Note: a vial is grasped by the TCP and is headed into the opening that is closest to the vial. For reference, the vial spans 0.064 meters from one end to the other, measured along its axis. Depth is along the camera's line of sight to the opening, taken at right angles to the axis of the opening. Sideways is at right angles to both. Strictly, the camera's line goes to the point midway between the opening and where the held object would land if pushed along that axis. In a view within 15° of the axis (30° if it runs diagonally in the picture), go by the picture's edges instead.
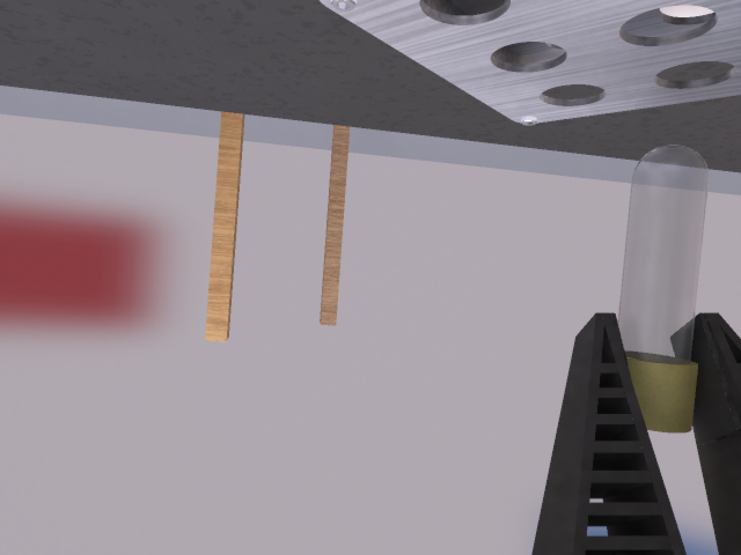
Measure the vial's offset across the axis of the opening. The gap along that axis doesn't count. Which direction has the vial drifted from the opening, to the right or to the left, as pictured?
It has drifted to the left.

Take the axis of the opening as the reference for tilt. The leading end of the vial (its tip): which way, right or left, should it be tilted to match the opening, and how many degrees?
Left, 2°
